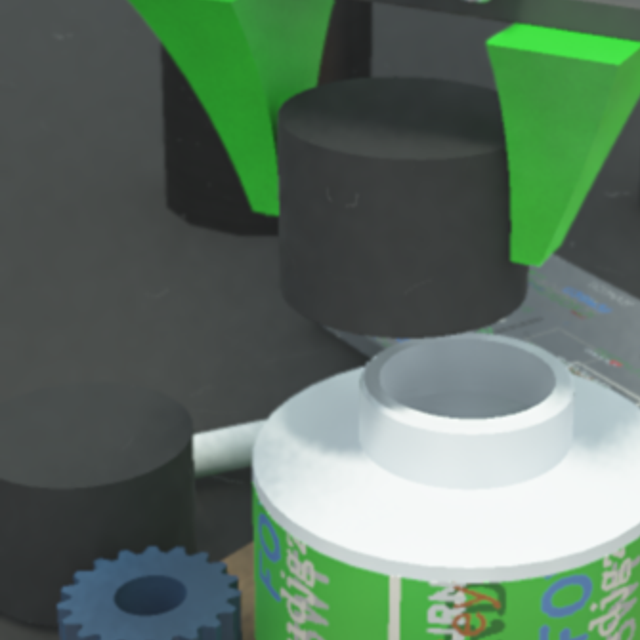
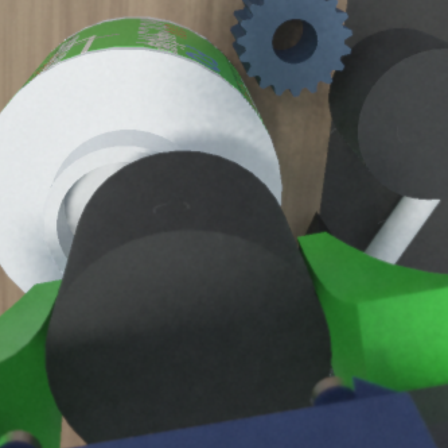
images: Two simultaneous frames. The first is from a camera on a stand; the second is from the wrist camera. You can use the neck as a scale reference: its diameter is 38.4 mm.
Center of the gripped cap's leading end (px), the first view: [404, 285]
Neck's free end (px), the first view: [468, 377]
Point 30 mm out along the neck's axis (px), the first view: [474, 222]
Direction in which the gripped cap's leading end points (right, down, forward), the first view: [-0.07, 0.92, 0.38]
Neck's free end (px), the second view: [126, 227]
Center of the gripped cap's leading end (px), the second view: [182, 252]
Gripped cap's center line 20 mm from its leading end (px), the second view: [185, 313]
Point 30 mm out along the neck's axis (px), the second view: [116, 308]
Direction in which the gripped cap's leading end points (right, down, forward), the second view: [-0.01, -0.24, 0.97]
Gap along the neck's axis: 1.57 cm
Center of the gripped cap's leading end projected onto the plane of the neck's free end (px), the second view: [180, 215]
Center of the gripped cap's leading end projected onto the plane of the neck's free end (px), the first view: [402, 364]
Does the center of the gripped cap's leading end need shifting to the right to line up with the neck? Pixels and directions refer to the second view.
No
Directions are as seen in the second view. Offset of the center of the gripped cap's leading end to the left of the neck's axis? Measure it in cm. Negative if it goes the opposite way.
-1.21
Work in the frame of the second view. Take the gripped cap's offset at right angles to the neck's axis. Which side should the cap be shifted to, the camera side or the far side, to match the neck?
The far side, 3.3 mm.
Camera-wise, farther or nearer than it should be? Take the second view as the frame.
Nearer
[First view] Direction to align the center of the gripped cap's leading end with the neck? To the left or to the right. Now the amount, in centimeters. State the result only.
1.17 cm right
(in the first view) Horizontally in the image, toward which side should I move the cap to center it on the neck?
The right.
